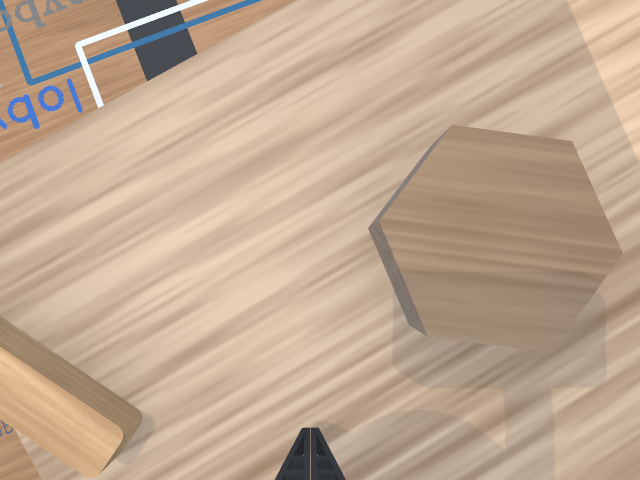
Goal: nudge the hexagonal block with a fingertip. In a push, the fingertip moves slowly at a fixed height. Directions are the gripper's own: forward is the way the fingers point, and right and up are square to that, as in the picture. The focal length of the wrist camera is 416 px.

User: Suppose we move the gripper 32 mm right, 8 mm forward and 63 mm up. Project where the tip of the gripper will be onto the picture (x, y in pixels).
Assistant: (401, 251)

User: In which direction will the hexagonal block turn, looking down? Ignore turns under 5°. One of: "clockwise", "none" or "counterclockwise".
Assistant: clockwise

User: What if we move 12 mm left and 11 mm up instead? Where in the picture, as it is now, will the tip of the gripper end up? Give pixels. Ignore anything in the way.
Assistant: (275, 405)
